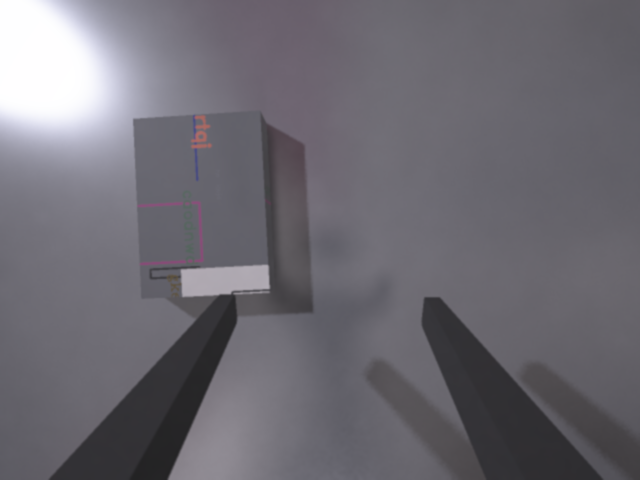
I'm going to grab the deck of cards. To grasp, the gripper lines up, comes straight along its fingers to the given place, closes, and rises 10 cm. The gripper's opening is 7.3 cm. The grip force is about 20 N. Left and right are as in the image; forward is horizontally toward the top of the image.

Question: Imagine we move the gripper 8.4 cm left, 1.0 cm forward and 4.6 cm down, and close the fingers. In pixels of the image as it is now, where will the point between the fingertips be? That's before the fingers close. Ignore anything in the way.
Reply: (171, 273)

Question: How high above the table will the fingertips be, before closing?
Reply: 0.6 cm

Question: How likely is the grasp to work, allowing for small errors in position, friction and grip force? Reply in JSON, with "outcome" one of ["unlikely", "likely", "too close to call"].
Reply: {"outcome": "unlikely"}

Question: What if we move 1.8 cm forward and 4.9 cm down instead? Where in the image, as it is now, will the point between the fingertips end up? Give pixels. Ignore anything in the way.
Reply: (329, 257)

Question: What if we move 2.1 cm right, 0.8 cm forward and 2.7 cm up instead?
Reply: (395, 299)

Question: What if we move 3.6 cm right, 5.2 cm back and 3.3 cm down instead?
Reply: (404, 404)

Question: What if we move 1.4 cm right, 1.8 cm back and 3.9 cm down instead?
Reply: (356, 330)

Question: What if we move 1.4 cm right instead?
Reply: (364, 308)

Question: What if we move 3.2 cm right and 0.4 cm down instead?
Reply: (409, 307)

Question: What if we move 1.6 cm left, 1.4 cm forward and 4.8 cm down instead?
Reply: (299, 266)
